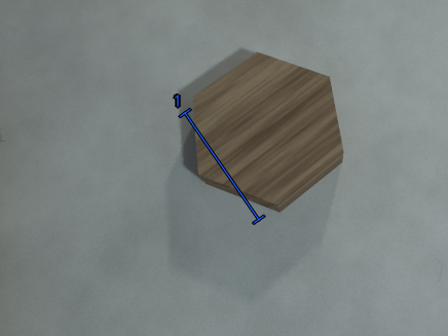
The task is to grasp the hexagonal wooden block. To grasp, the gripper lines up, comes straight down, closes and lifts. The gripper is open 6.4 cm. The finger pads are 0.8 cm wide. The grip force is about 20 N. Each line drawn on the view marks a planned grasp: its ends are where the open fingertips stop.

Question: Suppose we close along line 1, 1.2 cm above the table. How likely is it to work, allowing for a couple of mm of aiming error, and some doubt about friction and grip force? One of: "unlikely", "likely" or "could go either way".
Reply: unlikely
